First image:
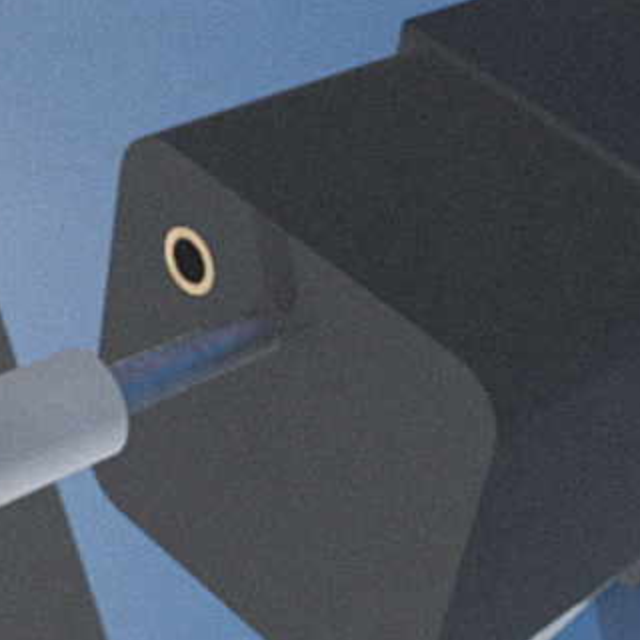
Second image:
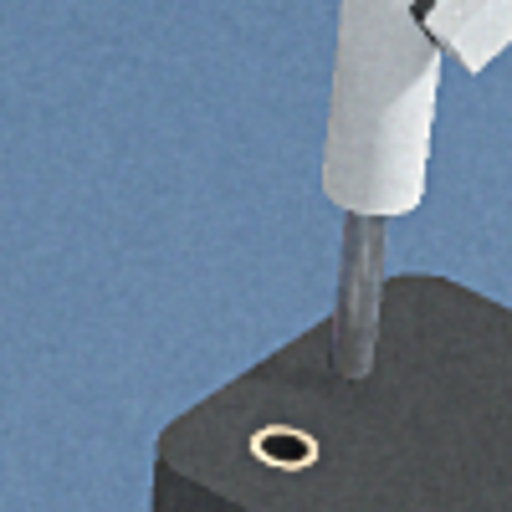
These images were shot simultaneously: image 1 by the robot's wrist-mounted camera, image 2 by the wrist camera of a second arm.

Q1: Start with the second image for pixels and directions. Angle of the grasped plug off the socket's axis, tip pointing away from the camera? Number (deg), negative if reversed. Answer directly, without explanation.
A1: 1

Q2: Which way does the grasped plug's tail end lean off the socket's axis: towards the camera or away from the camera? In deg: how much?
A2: 1 degree towards
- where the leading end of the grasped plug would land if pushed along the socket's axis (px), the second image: (346, 388)
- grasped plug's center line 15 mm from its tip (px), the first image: (123, 387)
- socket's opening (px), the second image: (284, 448)

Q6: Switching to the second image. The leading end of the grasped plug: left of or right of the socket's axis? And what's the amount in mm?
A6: 4.8 mm right

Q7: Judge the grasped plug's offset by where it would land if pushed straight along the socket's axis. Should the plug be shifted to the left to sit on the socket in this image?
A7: Yes
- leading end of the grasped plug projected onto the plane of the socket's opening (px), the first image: (285, 319)
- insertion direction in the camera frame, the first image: [0.62, -0.32, 0.72]

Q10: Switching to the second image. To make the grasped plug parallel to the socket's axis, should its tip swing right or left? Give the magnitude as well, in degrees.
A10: 1 degree left

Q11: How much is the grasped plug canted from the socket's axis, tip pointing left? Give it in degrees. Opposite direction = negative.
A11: -1
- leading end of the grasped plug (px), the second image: (348, 371)
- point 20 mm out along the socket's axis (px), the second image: (312, 241)
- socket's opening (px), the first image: (189, 261)
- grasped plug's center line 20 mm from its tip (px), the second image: (374, 166)
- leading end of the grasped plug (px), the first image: (270, 326)

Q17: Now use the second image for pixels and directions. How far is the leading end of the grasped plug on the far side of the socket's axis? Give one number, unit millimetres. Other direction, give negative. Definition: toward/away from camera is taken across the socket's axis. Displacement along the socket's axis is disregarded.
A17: 11.1

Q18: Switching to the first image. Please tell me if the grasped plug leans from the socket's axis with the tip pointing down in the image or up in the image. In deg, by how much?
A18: 2 degrees down
